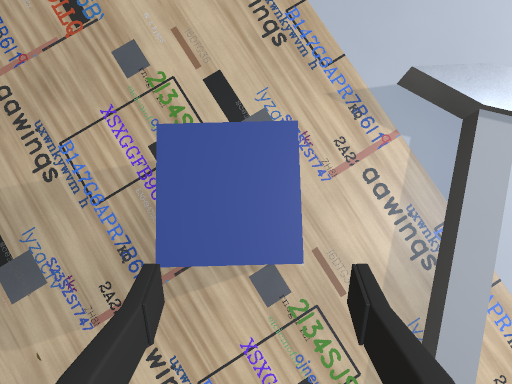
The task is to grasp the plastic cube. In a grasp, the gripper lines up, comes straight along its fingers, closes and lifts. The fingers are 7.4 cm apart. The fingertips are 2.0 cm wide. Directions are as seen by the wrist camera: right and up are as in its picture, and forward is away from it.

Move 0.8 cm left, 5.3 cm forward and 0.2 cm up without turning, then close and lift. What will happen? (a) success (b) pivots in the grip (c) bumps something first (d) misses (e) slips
a

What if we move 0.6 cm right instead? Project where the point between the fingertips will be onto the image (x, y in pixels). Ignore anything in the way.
[270, 283]

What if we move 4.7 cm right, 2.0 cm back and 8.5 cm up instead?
[390, 53]

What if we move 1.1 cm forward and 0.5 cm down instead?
[255, 288]

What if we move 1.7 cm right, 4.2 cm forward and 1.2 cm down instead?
[289, 287]

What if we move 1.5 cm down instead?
[255, 321]

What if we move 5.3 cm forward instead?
[255, 260]

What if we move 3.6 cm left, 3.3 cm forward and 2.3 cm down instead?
[179, 316]
